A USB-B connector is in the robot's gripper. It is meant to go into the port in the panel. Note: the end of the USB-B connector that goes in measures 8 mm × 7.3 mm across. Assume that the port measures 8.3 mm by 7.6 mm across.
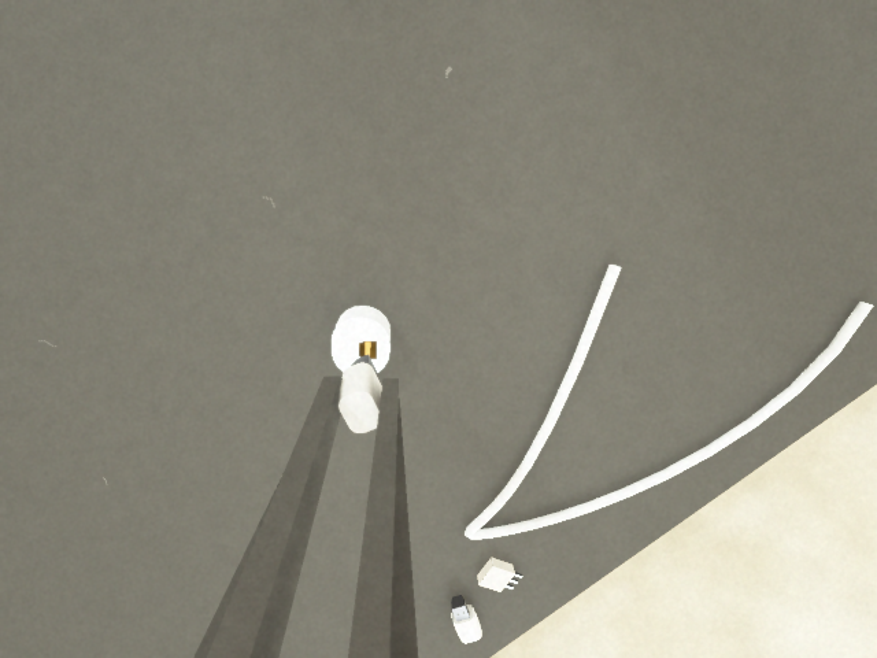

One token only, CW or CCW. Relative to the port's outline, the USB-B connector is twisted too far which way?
CCW
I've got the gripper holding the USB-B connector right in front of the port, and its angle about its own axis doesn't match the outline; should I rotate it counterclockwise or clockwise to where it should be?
Rotate it 24° clockwise.
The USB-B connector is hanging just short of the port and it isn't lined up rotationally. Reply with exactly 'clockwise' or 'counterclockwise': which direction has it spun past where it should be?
counterclockwise
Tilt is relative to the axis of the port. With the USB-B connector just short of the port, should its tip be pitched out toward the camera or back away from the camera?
Out toward the camera
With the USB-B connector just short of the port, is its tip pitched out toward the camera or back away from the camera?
Back away from the camera
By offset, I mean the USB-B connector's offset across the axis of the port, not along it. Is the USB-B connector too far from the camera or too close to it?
Too close to the camera, by 4 mm.
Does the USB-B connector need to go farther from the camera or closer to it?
Farther from the camera, by 4 mm.
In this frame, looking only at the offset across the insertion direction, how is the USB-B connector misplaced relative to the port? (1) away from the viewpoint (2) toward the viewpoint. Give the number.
2
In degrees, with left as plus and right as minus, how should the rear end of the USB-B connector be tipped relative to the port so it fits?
+3°
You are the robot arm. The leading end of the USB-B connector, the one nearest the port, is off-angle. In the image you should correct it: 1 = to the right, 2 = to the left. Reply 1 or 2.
1
